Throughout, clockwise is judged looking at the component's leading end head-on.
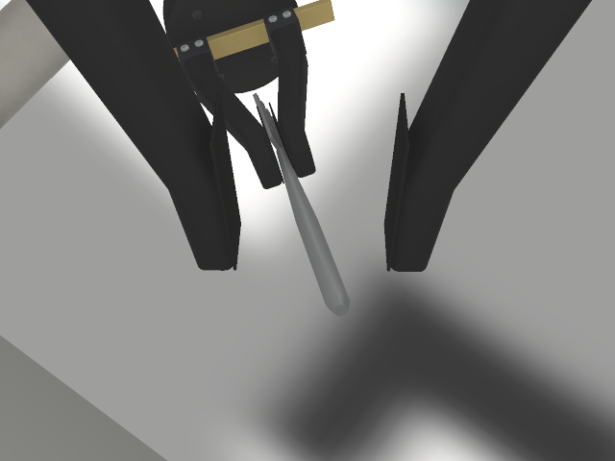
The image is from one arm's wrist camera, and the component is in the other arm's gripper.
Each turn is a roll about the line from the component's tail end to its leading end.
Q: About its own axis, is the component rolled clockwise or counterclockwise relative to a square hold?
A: counterclockwise

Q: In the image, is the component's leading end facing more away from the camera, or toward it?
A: toward
